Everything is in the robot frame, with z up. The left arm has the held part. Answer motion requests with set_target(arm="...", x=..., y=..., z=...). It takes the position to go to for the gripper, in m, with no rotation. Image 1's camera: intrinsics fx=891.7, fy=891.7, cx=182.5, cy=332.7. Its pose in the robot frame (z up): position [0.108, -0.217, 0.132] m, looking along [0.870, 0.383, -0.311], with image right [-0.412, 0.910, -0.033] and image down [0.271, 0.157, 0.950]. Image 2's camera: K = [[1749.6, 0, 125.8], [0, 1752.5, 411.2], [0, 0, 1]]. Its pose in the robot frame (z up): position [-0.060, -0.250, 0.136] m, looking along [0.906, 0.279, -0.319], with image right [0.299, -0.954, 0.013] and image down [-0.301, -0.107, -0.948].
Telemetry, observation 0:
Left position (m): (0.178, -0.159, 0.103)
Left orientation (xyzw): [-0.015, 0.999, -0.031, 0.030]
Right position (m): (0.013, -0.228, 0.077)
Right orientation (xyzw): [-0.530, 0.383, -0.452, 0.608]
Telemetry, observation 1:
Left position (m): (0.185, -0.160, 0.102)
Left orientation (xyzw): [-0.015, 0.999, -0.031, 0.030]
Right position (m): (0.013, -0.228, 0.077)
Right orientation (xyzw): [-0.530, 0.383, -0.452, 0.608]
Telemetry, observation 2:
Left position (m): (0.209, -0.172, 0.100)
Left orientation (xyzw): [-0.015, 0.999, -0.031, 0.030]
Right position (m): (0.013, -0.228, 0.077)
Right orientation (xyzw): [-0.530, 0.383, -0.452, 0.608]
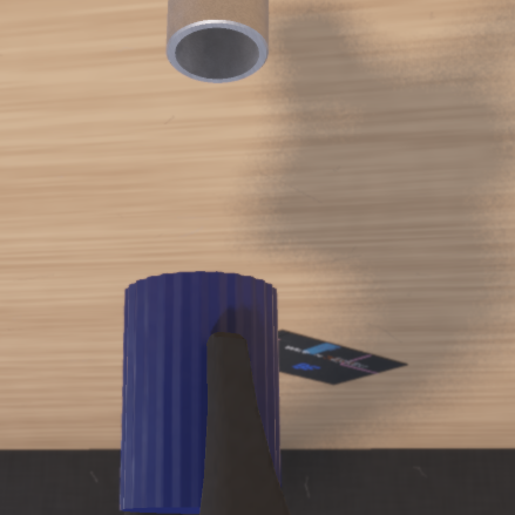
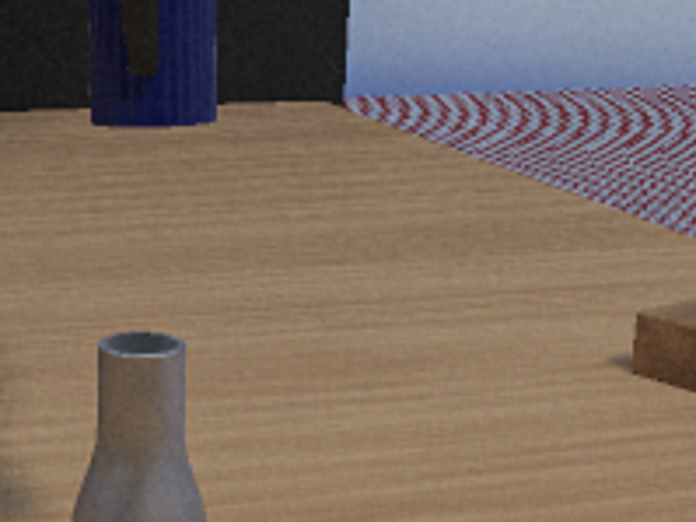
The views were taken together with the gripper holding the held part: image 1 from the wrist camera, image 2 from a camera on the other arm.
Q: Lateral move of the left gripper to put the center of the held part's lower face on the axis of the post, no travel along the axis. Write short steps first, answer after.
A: Now at (0.209, -0.172, 0.100)
Move by (-0.001, 0.001, 0.000)
x: 0.209 - 0.001 = 0.208
y: -0.172 + 0.001 = -0.171
z: 0.100 + 0.000 = 0.100
Answer: set_target(arm="left", x=0.208, y=-0.171, z=0.100)

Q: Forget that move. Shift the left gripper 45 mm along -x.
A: set_target(arm="left", x=0.164, y=-0.172, z=0.100)

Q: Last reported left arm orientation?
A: [-0.015, 0.999, -0.031, 0.030]
